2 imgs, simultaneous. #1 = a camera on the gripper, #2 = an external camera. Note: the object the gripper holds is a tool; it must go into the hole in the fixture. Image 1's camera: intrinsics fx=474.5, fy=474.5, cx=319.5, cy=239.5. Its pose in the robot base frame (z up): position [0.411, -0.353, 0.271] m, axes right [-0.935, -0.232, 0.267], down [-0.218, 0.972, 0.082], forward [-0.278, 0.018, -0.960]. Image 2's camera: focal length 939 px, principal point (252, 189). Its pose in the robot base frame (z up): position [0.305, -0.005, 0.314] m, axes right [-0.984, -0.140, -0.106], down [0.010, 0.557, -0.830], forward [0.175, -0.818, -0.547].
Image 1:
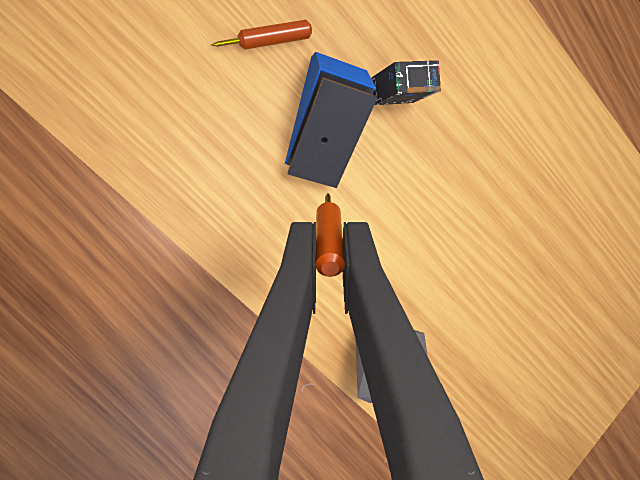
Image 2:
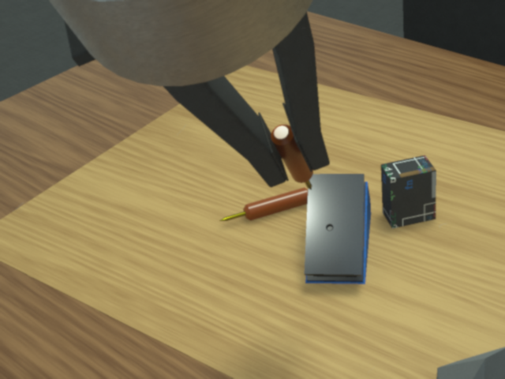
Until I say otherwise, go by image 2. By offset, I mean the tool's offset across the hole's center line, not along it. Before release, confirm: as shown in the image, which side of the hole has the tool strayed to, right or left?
Left

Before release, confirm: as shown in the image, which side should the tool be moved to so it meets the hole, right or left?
Right

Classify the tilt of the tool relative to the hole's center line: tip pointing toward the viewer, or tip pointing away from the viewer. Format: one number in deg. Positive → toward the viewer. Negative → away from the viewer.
5

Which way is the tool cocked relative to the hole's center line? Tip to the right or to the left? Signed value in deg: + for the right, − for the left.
5
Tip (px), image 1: (327, 193)
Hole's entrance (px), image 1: (324, 140)
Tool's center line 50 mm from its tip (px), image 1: (329, 258)
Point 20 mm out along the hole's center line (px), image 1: (328, 158)
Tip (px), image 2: (311, 189)
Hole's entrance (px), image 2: (329, 227)
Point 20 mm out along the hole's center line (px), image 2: (325, 213)
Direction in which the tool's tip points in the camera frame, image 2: [0.28, 0.42, 0.86]
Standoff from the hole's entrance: 53.3 mm
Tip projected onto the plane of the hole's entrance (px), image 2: (322, 228)
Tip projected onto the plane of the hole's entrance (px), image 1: (318, 139)

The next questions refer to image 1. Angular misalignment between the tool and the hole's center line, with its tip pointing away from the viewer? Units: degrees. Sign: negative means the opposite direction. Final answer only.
6

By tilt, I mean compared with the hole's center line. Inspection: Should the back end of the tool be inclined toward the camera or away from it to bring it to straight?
The back end should be inclined 6° away from the camera.
